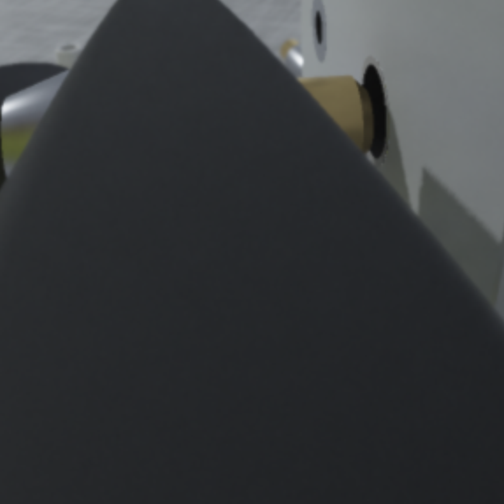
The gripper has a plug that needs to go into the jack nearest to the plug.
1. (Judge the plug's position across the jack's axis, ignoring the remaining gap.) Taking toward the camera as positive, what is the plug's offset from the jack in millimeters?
1.8 mm
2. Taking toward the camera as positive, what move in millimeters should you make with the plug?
-1.8 mm
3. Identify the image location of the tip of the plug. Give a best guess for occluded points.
[364, 119]
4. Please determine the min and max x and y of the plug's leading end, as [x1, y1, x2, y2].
[357, 87, 373, 151]
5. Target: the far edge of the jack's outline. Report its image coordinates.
[362, 112]
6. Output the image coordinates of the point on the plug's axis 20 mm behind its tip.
[173, 132]
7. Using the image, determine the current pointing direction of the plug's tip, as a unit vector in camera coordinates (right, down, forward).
[1.00, -0.06, -0.04]
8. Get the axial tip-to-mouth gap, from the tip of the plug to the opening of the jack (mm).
1.5
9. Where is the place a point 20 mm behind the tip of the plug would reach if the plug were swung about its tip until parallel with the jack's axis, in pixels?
[173, 132]
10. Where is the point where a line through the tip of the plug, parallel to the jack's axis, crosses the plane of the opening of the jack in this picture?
[378, 118]
